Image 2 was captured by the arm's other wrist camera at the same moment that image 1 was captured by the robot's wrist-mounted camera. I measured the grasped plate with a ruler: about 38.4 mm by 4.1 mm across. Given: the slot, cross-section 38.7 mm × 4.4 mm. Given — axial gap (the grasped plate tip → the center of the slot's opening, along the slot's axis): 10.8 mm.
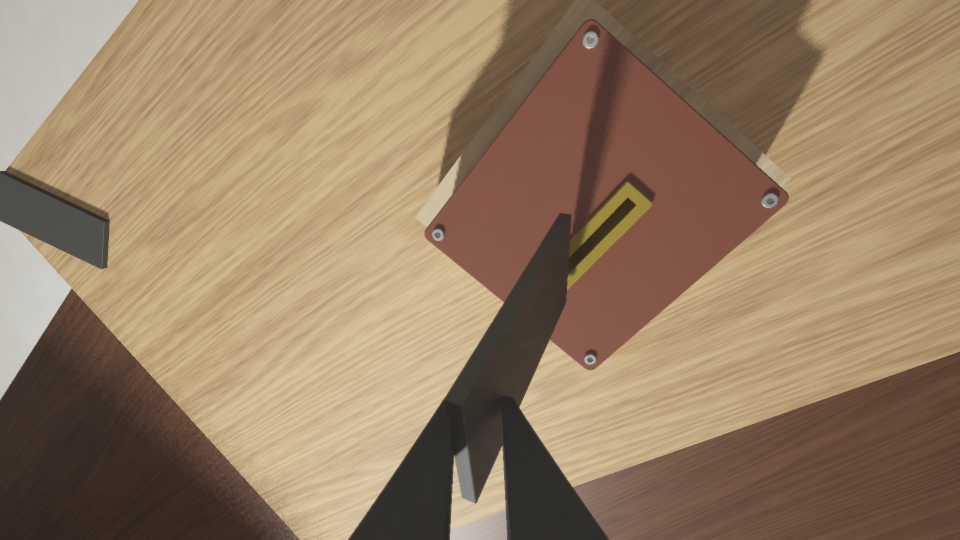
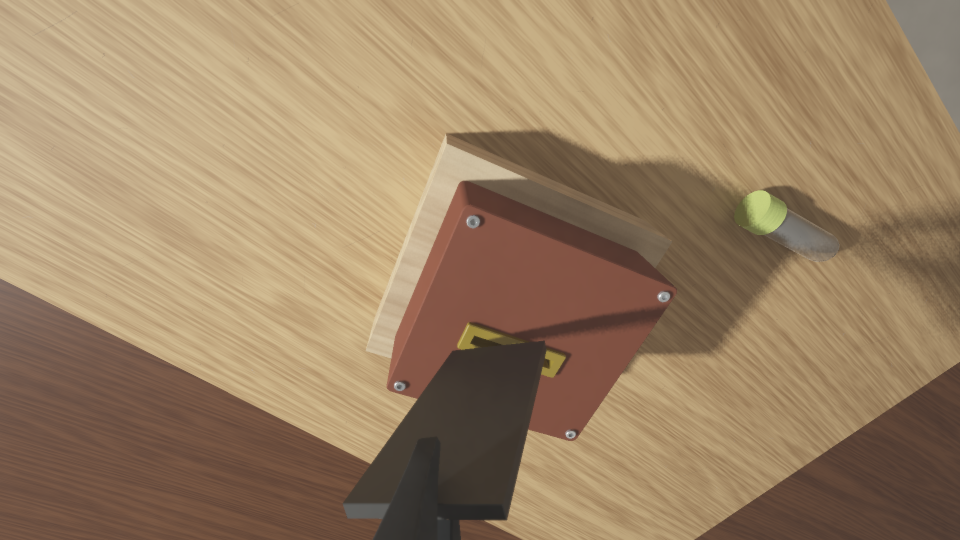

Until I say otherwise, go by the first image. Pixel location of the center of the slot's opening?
(594, 240)
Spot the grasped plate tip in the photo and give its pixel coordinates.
(563, 260)
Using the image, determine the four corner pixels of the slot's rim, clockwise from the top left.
(627, 197), (636, 205), (563, 279), (555, 272)
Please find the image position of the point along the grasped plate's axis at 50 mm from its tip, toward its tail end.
(515, 354)
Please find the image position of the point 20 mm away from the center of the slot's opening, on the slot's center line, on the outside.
(598, 255)
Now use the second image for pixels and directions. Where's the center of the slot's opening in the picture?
(513, 352)
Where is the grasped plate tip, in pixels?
(498, 350)
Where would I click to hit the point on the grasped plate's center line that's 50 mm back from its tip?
(463, 422)
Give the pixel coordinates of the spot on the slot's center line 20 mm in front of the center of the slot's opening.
(520, 383)
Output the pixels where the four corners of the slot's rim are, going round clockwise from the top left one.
(474, 335), (554, 361), (549, 369), (470, 343)
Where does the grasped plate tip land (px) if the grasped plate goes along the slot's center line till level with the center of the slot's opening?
(495, 335)
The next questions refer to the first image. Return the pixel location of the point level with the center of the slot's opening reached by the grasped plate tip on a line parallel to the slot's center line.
(563, 251)
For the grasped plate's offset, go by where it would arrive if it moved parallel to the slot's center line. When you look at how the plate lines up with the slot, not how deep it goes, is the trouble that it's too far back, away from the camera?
Yes
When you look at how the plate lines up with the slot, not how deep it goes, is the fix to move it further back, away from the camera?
No
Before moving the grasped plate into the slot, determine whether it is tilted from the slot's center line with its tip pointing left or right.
right
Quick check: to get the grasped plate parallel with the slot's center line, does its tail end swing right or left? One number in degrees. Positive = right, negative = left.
17
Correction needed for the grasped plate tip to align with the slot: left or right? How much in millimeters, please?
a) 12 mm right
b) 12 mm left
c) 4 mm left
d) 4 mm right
a
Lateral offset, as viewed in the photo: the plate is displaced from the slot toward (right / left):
Left
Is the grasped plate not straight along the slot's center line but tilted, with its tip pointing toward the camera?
yes
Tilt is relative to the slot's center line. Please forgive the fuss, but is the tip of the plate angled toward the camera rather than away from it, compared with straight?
Yes
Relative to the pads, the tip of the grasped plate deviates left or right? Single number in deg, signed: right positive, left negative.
25
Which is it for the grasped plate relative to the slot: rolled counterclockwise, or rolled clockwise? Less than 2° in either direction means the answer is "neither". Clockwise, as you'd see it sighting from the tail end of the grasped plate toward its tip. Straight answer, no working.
counterclockwise
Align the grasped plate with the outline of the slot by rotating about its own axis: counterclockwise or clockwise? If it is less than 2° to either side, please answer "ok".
clockwise
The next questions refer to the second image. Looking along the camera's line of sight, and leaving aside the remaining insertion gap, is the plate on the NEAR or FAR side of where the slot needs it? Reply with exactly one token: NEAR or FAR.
NEAR
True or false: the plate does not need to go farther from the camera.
False
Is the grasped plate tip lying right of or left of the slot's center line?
left
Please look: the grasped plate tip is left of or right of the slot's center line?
left
